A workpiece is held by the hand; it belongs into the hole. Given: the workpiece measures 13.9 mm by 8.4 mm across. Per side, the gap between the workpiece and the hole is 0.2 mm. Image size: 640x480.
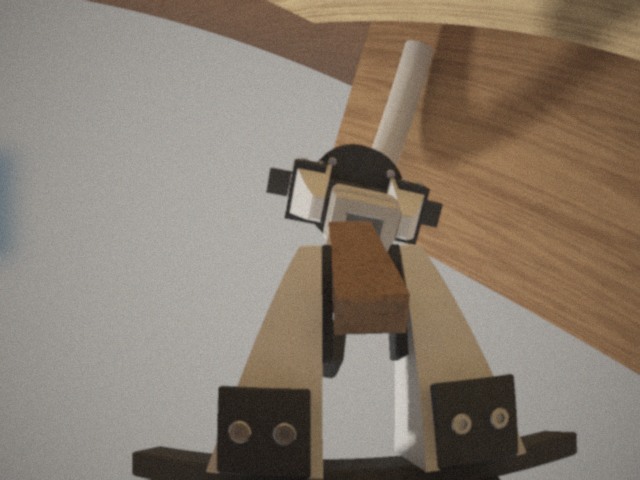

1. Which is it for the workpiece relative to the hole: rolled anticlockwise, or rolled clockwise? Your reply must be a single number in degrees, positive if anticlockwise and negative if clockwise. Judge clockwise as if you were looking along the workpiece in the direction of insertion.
11
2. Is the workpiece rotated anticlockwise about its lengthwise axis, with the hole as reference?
yes
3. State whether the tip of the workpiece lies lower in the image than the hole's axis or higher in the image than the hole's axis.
higher
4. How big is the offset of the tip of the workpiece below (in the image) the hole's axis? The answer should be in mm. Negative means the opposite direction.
-2.3
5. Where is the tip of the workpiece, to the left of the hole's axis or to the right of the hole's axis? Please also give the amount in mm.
5.8 mm left
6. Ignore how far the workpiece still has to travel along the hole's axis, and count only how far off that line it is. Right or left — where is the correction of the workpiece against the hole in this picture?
Right
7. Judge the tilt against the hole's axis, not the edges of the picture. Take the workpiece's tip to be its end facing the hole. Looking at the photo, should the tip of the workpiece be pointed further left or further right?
It should be pointed further right.
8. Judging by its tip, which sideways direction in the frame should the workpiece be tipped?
Right
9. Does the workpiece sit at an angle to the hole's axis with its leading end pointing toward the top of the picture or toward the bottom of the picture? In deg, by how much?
0°
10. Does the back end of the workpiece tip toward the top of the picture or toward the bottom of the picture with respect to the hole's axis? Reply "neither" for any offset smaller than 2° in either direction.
neither
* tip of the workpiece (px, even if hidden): (349, 233)
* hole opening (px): (363, 228)
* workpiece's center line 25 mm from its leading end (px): (356, 258)
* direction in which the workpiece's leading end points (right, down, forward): [0.00, -0.29, 0.96]
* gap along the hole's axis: 15.7 mm
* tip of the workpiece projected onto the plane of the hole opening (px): (348, 222)
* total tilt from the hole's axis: 3°
